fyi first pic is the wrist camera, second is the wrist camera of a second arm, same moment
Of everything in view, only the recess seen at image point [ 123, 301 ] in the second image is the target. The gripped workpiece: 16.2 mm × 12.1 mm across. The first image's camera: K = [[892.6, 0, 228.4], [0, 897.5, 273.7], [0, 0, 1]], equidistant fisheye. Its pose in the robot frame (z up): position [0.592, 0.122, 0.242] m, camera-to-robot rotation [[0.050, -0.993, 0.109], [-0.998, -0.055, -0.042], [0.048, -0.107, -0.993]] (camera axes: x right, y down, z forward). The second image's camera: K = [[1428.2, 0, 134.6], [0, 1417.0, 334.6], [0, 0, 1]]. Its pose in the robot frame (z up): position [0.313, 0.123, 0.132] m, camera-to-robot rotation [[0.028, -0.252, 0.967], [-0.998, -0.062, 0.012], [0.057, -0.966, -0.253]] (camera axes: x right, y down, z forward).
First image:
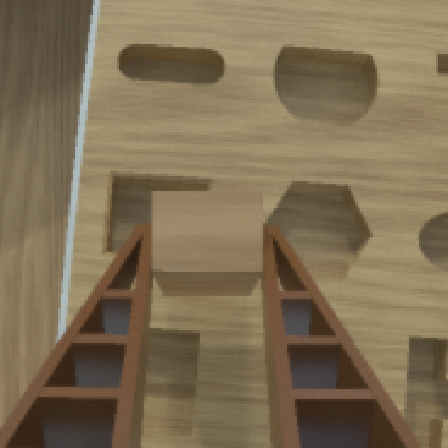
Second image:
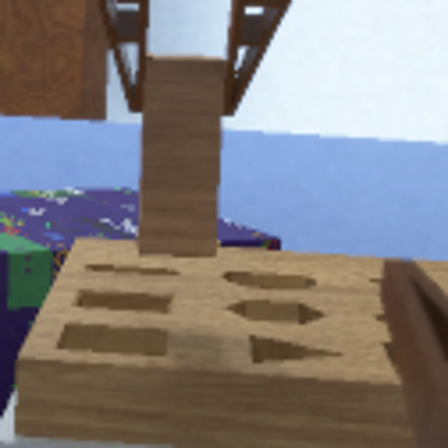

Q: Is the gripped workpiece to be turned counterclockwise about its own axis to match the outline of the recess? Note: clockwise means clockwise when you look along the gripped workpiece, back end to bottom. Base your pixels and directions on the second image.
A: No
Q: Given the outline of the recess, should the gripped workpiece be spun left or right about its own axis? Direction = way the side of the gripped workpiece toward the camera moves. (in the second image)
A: Left
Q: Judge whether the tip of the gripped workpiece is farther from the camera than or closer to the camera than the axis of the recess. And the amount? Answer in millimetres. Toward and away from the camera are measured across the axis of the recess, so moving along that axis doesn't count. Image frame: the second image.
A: 11 mm closer
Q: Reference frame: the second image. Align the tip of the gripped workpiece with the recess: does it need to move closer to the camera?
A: No
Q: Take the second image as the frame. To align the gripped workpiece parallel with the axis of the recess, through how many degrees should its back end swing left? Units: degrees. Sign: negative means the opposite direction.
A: -1.3
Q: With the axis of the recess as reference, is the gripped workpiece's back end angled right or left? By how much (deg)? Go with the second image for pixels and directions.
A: 1.3 degrees left
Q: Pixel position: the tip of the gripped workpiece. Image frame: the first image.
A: (207, 264)
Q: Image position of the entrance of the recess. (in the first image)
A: (157, 217)
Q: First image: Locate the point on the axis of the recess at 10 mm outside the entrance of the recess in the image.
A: (155, 208)
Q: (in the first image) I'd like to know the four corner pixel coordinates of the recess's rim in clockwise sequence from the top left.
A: (112, 175), (208, 183), (202, 259), (105, 251)
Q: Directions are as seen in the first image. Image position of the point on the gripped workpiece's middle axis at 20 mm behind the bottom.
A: (207, 250)
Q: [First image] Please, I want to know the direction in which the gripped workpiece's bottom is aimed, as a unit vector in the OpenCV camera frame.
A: [-0.03, 0.11, 0.99]
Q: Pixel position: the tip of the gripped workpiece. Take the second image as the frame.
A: (175, 251)
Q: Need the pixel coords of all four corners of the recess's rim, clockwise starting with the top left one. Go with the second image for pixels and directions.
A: (81, 290), (170, 296), (168, 312), (75, 306)
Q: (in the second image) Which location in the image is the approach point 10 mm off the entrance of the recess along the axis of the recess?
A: (126, 257)
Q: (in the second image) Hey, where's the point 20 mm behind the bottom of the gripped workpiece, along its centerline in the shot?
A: (179, 158)
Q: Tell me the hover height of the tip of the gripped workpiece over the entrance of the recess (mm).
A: 14
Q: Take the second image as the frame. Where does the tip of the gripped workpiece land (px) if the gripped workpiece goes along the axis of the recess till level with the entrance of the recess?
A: (171, 315)
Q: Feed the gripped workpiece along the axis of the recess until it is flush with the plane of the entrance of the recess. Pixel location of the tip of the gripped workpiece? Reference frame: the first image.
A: (205, 272)
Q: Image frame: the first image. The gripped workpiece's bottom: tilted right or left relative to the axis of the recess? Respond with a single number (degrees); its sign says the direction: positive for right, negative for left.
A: 1.3
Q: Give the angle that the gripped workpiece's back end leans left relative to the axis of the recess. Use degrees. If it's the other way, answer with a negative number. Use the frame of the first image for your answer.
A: 1.3
